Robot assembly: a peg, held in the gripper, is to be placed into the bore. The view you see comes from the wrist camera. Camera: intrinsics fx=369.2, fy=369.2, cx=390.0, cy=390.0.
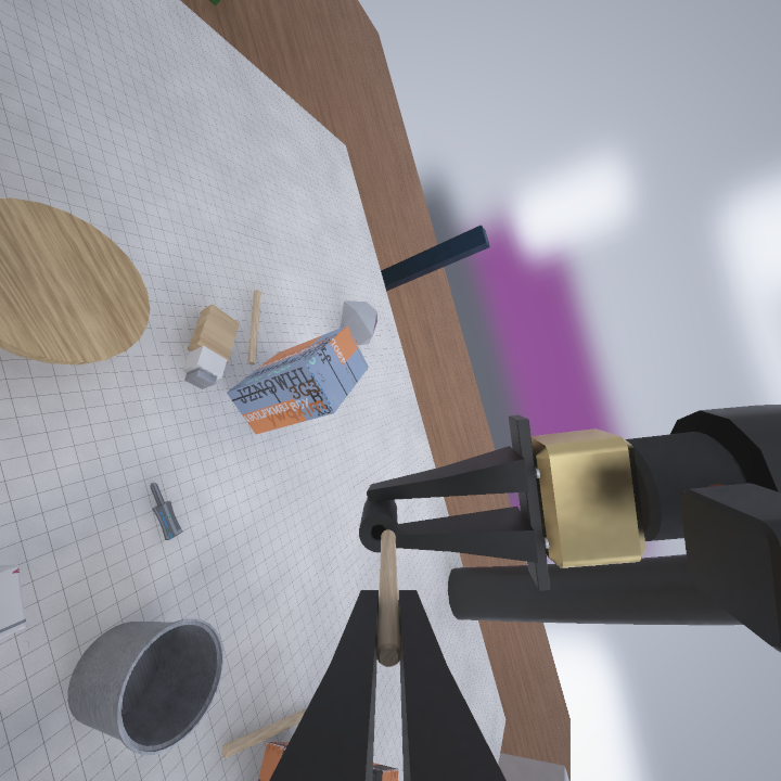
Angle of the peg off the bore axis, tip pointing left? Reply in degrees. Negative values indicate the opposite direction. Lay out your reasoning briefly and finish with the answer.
Tip at [388, 536]
50 mm back along its center line: [388, 601]
If it were straight, that would be at [387, 598]
The difference has a component of 0.7 px right
At about 2.98 px/mm, that's 0.7 / 2.98 = 0.2 mm
Its back end leans asin(0.2 / 50) = 0° that way
Answer: 0
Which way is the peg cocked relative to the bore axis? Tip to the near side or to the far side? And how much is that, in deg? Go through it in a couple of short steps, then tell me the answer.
If it were straight, the peg would be seen about 23° from end-on
It's seen about 24° from end-on
Its back end leans 24 - 23 = 1° to the far side, so its tip points to the near side
Answer: Near side, 1°
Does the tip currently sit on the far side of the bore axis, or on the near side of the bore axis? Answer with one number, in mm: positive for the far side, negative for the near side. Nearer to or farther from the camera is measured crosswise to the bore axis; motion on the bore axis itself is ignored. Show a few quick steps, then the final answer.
Tip at [388, 536], bore at [378, 532]
Gap along the axis ≈ 0.7 mm
Pushed straight in, it lands at [388, 535]
Its miss has a component of 2.1 px to the far side
Scale that way ≈ 2.1 px/mm
Offset = 2.1 / 2.1 = 1.0 mm
Answer: +1.0
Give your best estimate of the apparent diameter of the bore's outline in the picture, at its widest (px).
15 px
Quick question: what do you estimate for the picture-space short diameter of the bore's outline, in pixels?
15 px
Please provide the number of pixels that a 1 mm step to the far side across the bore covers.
2.1
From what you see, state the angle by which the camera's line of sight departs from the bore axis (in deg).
22°
